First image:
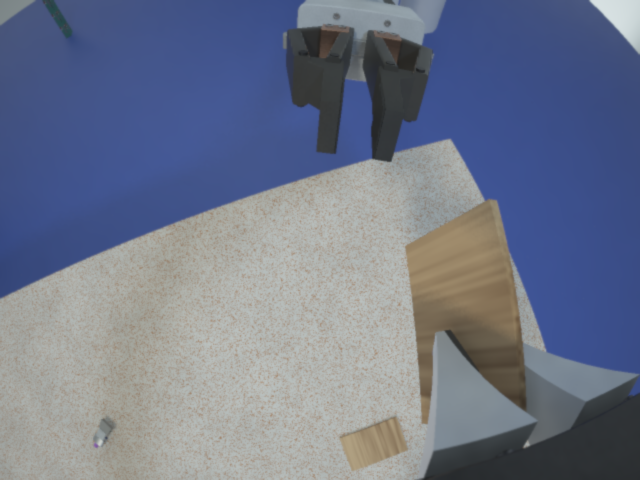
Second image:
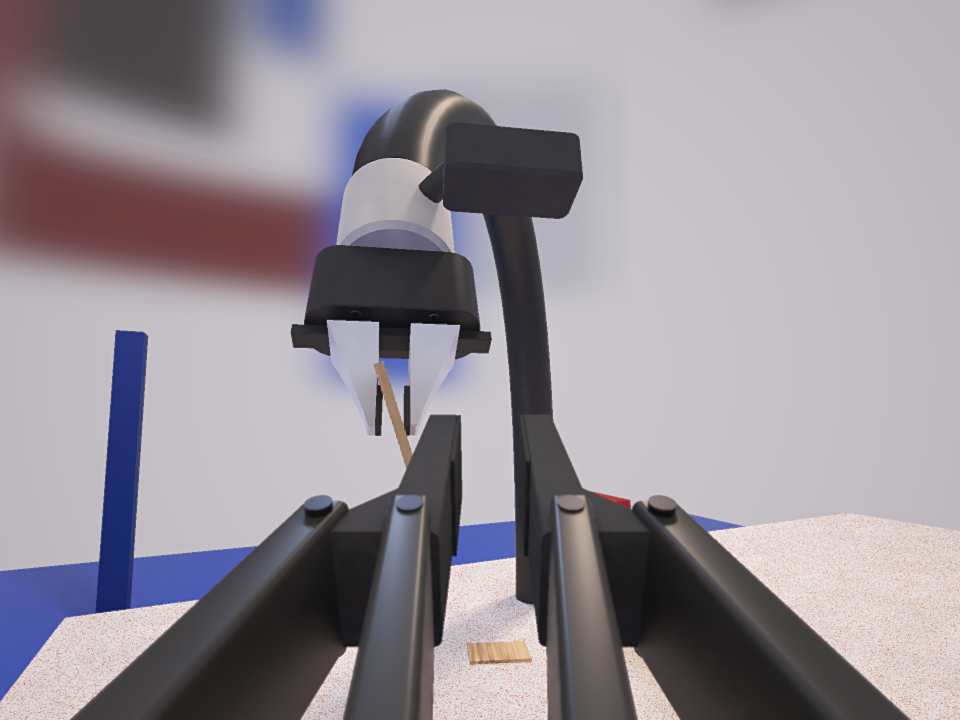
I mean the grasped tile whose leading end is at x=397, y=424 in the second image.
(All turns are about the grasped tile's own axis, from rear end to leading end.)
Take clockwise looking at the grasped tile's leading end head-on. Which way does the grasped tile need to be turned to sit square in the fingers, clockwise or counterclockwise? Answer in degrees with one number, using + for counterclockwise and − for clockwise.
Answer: -19

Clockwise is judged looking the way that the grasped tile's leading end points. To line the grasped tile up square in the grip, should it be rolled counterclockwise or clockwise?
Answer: counterclockwise
